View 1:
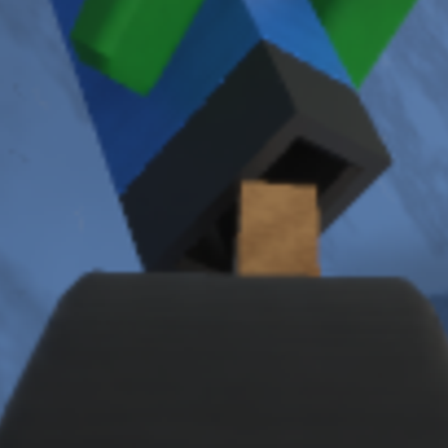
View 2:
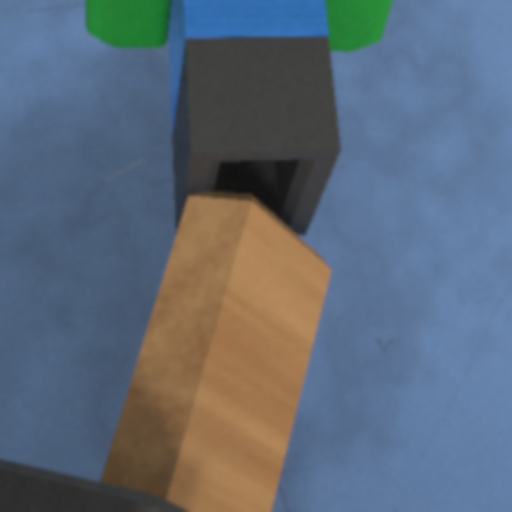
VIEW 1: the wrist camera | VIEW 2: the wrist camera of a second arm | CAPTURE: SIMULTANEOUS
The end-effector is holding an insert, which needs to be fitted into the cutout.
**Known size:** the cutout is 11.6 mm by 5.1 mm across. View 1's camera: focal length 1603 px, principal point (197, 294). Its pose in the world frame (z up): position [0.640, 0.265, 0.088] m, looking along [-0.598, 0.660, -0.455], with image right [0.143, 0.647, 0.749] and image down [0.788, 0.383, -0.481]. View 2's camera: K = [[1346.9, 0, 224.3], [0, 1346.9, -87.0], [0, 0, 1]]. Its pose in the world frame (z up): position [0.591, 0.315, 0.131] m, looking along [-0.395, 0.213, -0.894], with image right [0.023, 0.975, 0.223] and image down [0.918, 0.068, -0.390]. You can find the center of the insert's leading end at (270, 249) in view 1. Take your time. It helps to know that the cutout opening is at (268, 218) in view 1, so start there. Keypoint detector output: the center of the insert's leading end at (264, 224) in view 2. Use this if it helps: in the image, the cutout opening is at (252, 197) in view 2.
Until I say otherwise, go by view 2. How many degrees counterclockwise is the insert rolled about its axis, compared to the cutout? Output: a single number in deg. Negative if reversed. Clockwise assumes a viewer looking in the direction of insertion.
35
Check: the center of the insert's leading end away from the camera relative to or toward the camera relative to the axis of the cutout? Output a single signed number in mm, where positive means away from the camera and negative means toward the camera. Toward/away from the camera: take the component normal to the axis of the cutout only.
1.4
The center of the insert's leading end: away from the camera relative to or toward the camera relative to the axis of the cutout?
Away
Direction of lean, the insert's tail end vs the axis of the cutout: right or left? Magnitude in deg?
Left, 20 deg
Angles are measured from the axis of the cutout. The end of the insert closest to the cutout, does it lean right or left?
It leans right.
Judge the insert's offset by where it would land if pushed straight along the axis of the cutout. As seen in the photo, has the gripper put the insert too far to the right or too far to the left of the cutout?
It has put it too far to the right.
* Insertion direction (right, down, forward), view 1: [-0.26, -0.70, 0.66]
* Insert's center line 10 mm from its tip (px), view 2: (222, 375)
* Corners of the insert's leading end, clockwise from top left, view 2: (205, 191), (250, 194), (320, 255), (277, 250)
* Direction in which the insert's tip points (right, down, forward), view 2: [0.28, -0.83, 0.48]
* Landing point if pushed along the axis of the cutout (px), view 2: (263, 204)
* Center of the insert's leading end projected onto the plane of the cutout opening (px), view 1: (264, 235)
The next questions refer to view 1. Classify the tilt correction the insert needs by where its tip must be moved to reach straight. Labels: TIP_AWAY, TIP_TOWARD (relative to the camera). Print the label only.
TIP_TOWARD
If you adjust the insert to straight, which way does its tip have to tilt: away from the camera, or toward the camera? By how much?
Toward the camera, 15 degrees
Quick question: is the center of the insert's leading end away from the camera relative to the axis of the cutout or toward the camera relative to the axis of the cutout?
Away
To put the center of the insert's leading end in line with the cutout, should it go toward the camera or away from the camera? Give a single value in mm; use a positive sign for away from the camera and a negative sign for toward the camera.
-1.4
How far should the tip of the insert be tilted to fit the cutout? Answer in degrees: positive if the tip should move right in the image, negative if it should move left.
-13°
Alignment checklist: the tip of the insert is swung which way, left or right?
right
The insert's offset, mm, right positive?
-0.7 mm
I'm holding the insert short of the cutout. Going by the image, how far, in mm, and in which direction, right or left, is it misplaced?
0.7 mm, left
